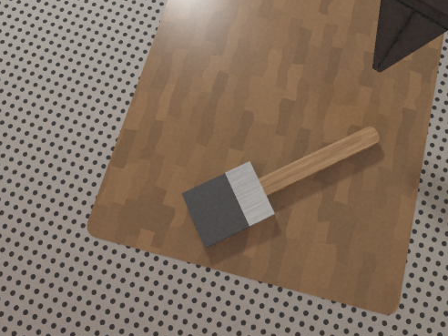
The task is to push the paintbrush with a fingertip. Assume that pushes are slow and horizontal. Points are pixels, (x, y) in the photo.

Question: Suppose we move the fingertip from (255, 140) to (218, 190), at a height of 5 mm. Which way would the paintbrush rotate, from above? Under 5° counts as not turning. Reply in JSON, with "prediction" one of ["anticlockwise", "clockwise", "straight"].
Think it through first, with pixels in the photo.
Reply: In the photo, it goes mostly down.
The center of mass is at (264, 187).
The push's line passes left of the center of mass.
Pushing down, left of the center of mass, turns it counterclockwise.
Answer: {"prediction": "anticlockwise"}
